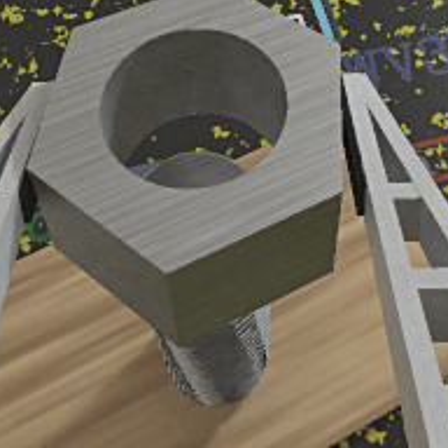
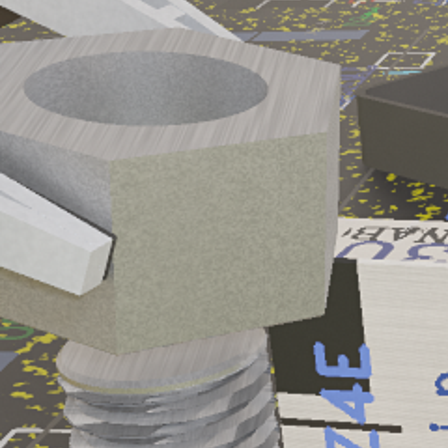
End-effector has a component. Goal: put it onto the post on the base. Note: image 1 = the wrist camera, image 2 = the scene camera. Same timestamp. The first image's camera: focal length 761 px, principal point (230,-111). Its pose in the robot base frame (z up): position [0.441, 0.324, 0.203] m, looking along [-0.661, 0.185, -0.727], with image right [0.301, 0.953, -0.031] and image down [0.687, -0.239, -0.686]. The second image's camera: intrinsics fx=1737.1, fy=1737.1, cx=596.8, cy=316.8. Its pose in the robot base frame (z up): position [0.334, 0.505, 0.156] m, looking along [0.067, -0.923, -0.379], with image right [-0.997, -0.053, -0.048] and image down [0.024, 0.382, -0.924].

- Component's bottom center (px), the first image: (201,185)
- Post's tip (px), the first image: (196,220)
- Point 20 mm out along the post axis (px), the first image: (186,166)
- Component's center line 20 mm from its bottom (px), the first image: (193,103)
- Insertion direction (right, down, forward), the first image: [0.03, 0.69, 0.73]
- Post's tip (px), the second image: (161,340)
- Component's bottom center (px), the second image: (153,265)
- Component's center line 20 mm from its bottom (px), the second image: (148,90)
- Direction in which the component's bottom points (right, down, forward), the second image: [-0.08, 0.90, 0.42]
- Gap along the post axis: 9.6 mm
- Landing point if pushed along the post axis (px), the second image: (165,346)
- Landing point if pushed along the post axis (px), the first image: (205,210)
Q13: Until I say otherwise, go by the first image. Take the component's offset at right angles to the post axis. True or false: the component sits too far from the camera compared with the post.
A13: True
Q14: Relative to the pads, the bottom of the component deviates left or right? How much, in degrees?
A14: 0°
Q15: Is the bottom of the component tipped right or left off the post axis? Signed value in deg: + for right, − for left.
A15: -2
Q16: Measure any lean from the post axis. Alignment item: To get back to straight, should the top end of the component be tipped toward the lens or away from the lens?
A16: The top end should be tipped 8° toward the lens.
